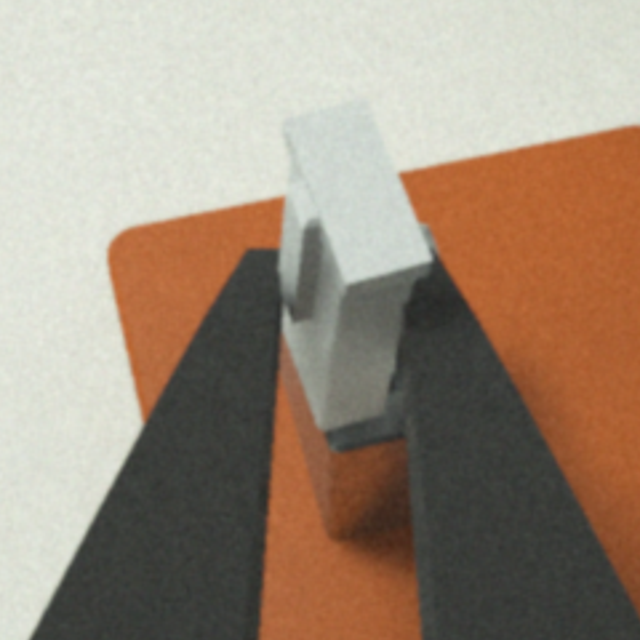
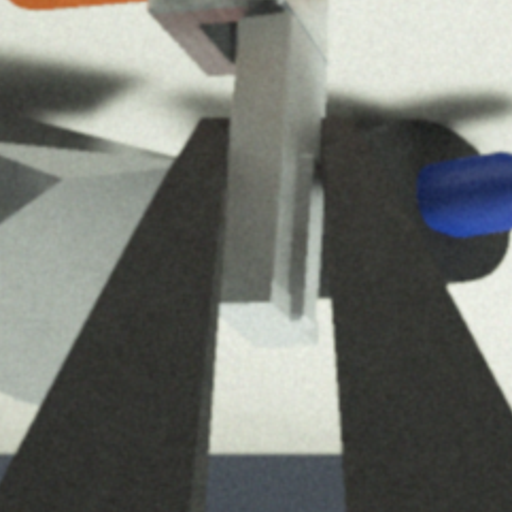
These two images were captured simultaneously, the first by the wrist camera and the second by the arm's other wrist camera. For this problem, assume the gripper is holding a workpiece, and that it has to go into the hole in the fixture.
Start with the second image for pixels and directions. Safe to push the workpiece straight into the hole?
Not yet. Swing the workpiece's back end 3.3° right and 7.0° away from the camera, pivoting on its tip. Twist it 4.7° clockwise, as seen from its back end. Shift the workpiece 4 mm left and 3 mm away from the camera. Then slide it straight in.

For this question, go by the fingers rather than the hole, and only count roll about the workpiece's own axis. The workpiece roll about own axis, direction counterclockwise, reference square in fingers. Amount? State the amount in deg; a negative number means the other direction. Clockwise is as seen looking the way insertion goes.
19.1

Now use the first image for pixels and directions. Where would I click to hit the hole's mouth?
[381, 330]

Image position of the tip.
[328, 360]

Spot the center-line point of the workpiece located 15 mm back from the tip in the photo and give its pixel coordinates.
[343, 269]

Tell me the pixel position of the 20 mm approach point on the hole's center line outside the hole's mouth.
[391, 171]

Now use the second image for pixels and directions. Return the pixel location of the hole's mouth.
[241, 42]

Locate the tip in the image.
[285, 40]

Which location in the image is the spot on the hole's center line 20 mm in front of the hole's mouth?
[236, 259]

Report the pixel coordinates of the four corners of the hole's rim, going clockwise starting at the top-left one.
[196, 24], [253, 19], [284, 60], [230, 64]

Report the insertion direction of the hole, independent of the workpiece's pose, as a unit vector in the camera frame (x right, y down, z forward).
[0.01, -0.94, 0.33]

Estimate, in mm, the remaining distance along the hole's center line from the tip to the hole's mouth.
1 mm

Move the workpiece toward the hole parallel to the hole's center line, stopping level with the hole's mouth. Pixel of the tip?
[285, 31]

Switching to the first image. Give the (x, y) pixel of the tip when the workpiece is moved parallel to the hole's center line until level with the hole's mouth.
[328, 366]

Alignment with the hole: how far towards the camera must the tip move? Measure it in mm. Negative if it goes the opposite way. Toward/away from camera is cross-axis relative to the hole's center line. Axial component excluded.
-3

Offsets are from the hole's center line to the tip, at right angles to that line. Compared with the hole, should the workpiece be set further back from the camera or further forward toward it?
Further back
